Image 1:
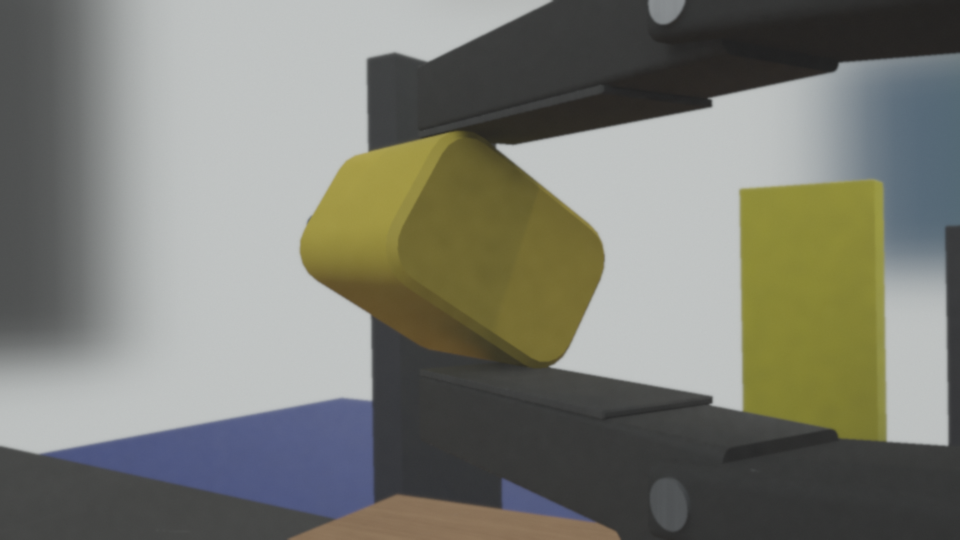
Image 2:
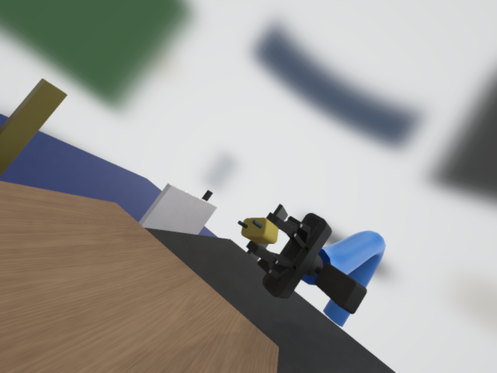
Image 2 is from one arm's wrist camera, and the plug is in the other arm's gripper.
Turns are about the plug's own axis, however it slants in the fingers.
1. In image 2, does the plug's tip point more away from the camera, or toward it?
toward

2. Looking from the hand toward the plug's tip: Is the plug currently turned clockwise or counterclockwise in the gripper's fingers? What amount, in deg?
clockwise, 32°
